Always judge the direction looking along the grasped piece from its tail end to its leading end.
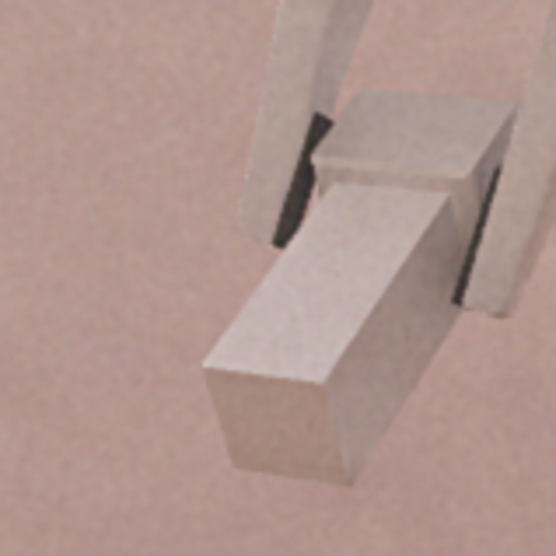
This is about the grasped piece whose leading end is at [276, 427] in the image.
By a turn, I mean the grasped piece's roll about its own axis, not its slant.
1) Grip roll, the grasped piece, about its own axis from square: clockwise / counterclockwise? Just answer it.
clockwise
